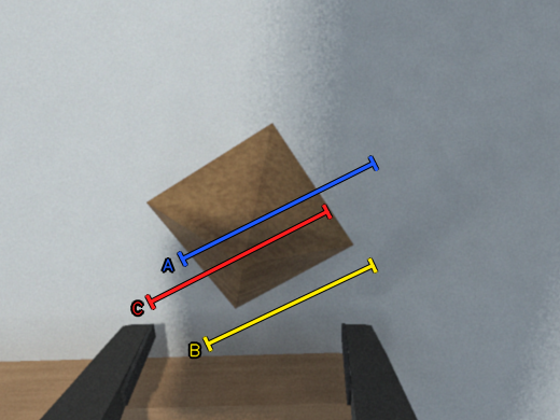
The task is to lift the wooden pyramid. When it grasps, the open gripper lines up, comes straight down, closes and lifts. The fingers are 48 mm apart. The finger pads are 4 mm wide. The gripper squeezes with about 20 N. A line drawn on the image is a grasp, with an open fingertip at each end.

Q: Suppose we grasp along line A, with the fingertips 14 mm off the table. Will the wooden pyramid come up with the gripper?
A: No.
